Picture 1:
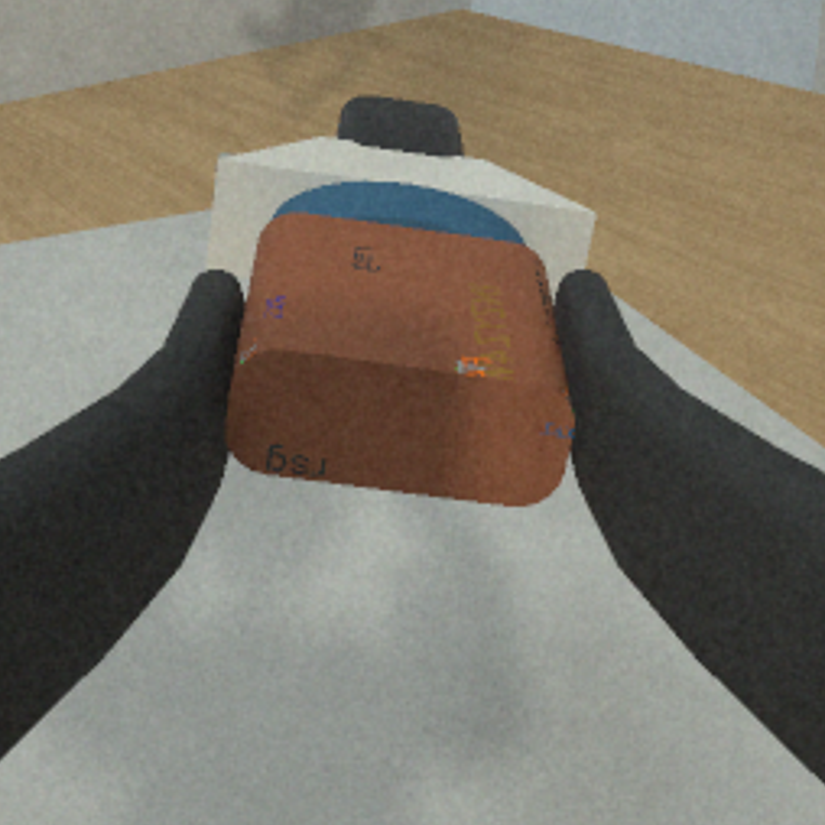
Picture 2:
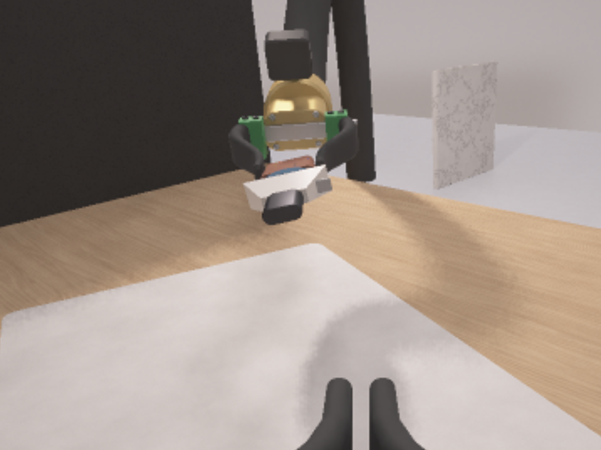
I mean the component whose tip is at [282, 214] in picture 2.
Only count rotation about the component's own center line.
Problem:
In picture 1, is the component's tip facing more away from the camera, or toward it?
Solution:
away
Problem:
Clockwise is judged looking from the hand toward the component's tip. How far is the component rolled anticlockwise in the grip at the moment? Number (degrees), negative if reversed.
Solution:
-9
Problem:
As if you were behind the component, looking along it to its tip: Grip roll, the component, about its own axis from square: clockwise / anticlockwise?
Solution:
clockwise
